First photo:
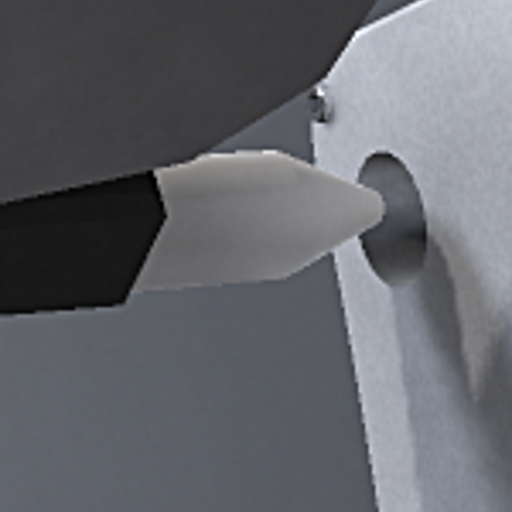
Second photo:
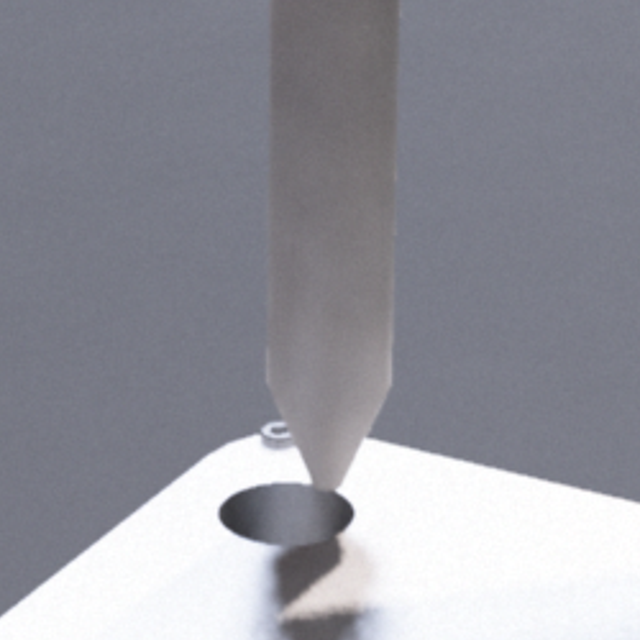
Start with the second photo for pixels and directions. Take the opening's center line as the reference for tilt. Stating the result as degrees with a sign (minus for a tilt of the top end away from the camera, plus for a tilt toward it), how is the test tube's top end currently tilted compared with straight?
-6°
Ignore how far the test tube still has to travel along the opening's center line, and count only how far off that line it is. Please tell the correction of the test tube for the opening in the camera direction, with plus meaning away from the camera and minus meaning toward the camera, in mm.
+1 mm
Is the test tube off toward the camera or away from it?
toward
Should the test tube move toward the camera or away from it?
away
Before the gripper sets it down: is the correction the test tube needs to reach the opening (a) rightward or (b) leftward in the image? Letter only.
b
